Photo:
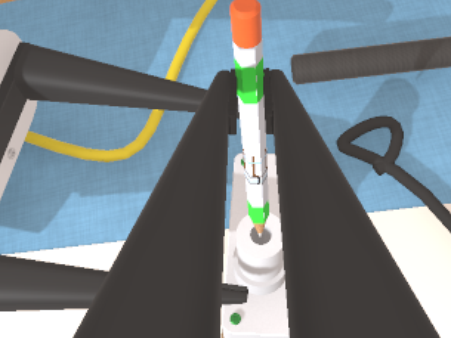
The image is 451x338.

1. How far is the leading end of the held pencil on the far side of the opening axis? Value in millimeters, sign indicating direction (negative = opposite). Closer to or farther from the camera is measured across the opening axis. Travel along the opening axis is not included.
-3.0

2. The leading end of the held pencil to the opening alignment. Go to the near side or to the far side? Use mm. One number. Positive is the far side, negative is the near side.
+3.0

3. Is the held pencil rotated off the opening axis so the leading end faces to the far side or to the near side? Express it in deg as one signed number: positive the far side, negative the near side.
-2

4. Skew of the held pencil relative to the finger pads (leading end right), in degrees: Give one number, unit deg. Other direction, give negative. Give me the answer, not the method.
+2

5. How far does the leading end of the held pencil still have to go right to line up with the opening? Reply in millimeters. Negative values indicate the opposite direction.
+0.2

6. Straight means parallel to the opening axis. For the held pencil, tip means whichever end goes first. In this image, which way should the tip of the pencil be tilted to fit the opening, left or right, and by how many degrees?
Left, 2 degrees

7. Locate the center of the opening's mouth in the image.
[260, 234]

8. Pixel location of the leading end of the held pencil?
[260, 235]

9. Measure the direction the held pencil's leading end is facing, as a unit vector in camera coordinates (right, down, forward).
[0.03, 0.63, 0.77]

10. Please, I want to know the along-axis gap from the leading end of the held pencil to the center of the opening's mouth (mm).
6.2

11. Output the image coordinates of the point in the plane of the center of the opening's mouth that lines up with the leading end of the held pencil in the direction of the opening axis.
[260, 242]
